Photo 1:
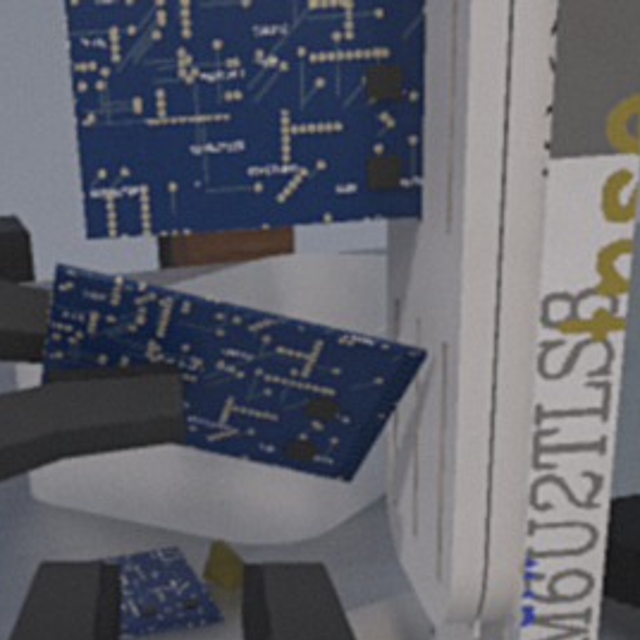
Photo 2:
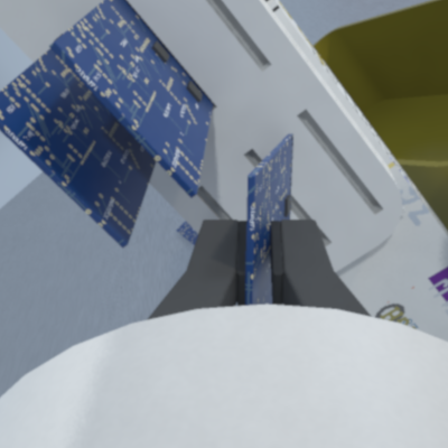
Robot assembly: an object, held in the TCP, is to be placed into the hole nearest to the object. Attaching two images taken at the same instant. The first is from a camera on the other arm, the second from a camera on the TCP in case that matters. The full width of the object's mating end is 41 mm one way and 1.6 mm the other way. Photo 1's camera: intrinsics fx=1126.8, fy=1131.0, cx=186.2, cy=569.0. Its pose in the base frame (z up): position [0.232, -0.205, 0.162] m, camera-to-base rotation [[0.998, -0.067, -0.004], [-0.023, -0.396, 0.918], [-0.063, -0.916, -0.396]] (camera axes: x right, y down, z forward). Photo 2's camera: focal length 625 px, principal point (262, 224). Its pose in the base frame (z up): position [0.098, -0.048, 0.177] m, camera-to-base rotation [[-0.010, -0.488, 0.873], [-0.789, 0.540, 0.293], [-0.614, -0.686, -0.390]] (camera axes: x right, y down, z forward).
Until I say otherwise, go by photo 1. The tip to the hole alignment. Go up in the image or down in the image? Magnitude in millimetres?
Down, 2.4 mm
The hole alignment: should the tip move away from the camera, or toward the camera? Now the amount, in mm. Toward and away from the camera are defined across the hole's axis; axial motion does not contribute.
Away, 2.2 mm
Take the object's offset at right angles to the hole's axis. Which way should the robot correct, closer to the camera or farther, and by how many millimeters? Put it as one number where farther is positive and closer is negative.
+2.2 mm
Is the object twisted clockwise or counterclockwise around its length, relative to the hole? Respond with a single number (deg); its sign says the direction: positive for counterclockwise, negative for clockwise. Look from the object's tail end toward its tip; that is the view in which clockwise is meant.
-38
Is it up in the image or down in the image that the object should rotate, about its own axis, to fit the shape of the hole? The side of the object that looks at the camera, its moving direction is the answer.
Up
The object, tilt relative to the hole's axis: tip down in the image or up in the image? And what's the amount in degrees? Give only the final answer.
Down, 16°
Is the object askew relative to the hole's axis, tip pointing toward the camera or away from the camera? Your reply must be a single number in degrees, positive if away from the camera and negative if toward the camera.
5
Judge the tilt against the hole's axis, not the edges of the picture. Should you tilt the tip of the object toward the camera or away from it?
toward
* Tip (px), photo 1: (386, 422)
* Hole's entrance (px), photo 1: (416, 433)
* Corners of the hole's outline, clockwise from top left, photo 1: (416, 316), (420, 320), (416, 542), (412, 535)
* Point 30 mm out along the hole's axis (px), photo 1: (257, 444)
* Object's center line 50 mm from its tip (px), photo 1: (123, 362)
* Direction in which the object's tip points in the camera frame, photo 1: [0.97, 0.20, 0.11]
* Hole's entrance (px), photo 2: (289, 200)
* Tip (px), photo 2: (288, 200)
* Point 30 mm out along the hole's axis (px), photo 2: (294, 249)
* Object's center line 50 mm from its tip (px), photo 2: (260, 249)
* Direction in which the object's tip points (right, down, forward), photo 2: [0.17, -0.27, 0.95]
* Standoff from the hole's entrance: 5.9 mm
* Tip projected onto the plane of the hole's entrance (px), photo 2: (287, 191)
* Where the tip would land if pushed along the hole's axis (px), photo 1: (418, 420)
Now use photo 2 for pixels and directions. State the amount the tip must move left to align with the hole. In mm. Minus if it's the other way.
-0.4
